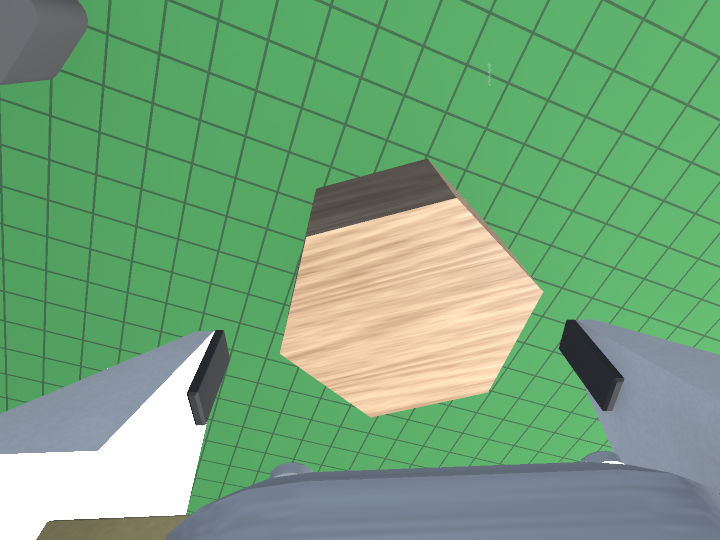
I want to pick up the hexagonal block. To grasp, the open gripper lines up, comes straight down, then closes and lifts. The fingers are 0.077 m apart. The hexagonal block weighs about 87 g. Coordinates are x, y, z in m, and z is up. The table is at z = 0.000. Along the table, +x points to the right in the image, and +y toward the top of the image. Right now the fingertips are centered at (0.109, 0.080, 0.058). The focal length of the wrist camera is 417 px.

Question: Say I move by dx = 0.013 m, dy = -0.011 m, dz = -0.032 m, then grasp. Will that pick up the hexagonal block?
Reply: No
